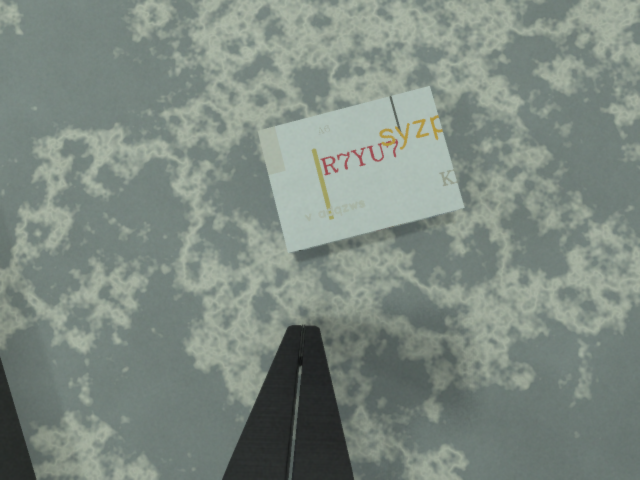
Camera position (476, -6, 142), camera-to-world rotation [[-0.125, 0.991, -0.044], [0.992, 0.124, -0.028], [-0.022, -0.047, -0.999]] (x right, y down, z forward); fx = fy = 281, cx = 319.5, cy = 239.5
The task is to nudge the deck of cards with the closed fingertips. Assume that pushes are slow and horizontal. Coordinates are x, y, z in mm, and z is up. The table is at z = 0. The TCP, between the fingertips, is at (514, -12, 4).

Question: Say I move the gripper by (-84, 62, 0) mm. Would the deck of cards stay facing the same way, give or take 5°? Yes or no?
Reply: No
